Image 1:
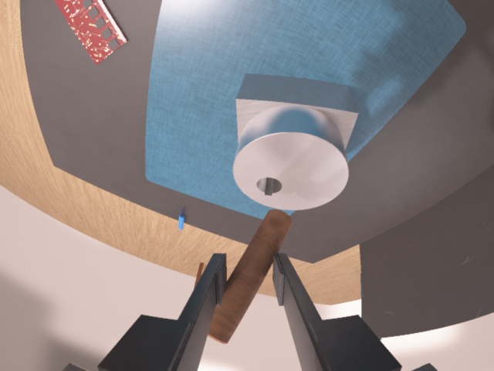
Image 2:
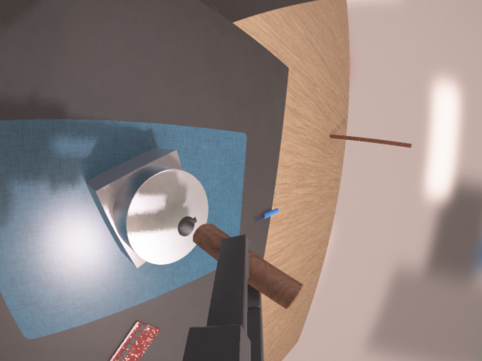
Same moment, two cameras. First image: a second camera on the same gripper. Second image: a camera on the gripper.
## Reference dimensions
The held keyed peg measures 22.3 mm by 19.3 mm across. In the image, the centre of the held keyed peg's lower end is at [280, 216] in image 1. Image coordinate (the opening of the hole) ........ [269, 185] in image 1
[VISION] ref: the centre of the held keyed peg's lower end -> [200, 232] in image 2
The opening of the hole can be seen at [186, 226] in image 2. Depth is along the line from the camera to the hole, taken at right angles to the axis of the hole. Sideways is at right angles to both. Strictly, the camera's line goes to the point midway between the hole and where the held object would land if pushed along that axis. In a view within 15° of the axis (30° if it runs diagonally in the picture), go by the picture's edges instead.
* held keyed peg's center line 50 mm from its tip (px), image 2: [248, 268]
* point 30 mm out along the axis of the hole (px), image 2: [207, 236]
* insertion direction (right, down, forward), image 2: [-0.78, -0.16, 0.60]
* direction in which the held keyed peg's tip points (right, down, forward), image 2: [-0.79, -0.45, 0.41]
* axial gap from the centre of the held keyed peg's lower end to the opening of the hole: 31.5 mm
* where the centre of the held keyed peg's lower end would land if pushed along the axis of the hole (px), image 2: [177, 221]
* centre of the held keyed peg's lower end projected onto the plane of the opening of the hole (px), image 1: [283, 182]
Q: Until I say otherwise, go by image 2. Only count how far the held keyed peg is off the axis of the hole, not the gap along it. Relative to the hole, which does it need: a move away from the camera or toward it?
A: away
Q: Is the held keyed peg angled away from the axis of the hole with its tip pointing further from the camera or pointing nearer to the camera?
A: nearer
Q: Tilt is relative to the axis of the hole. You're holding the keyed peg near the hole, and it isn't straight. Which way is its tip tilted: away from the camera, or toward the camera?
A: toward
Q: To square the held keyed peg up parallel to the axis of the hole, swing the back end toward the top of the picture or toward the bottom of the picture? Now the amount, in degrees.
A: up, 11°
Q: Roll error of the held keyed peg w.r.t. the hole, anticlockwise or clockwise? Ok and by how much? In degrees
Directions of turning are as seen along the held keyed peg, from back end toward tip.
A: 0°
